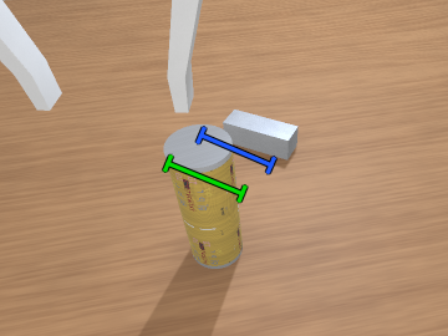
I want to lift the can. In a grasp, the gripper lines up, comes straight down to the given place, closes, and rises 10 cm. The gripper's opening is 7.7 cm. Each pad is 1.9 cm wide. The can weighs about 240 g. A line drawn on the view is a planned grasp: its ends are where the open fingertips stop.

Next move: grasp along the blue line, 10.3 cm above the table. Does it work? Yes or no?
No
